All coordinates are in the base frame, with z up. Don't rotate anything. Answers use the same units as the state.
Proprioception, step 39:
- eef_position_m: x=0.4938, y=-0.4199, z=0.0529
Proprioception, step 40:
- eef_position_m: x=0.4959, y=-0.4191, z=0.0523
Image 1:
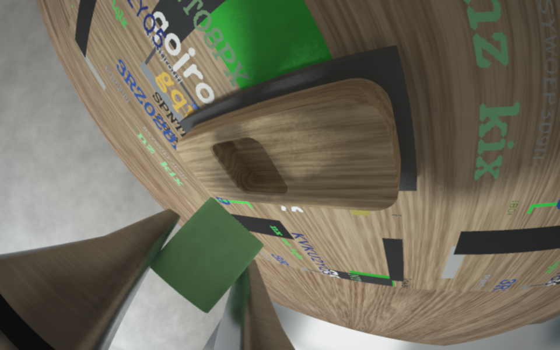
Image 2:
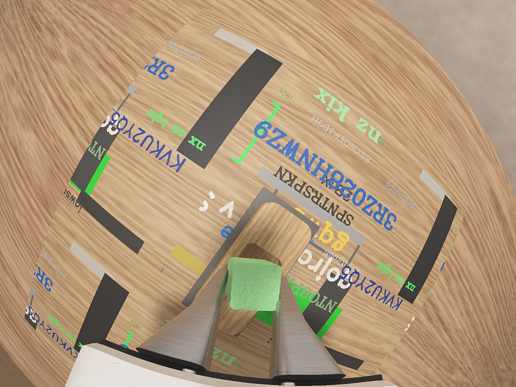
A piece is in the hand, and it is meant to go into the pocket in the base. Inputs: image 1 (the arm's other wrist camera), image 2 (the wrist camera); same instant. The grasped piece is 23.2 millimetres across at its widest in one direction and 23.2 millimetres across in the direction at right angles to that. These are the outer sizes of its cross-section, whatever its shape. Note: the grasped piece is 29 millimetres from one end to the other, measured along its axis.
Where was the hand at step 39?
x=0.4938, y=-0.4199, z=0.0529
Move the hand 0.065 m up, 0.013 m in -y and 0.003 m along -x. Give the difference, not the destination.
x=-0.0030, y=-0.0130, z=0.0650
